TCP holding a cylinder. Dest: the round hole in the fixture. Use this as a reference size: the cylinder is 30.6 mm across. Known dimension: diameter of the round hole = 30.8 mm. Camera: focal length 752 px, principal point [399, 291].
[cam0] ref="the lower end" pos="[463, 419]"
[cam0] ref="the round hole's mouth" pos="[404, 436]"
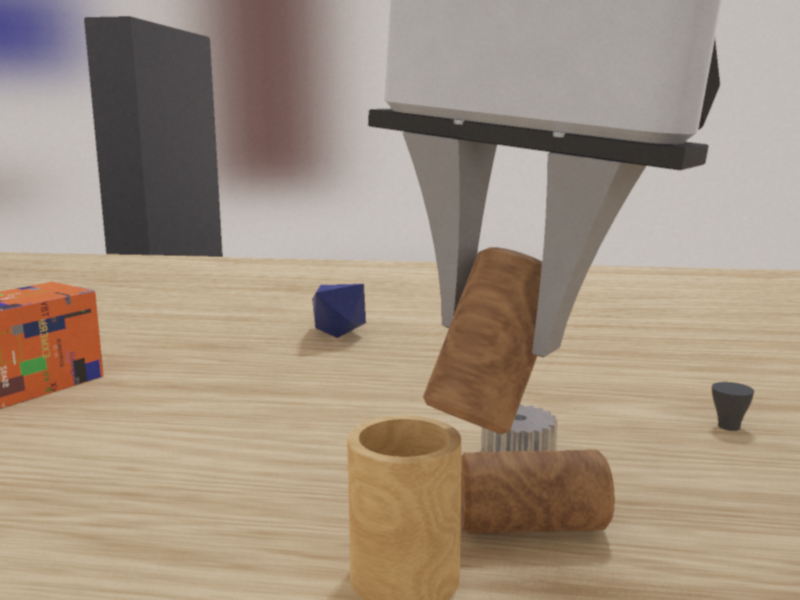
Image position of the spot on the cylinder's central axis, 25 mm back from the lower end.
[490, 348]
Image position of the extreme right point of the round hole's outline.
[450, 437]
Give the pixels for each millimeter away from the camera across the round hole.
1.2
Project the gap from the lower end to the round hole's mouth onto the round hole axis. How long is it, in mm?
8 mm
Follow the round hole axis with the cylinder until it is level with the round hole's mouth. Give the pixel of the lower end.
[463, 441]
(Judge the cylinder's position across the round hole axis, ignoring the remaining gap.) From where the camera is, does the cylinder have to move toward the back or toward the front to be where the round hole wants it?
back
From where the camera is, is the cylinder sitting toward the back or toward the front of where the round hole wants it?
front
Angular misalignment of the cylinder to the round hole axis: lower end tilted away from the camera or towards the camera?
Towards
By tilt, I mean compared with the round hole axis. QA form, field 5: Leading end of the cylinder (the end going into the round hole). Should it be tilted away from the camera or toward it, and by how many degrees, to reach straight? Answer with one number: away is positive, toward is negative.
22.8°
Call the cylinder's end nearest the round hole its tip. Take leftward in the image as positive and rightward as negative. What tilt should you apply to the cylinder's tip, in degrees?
-20.8°
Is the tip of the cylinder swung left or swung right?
It's swung left.
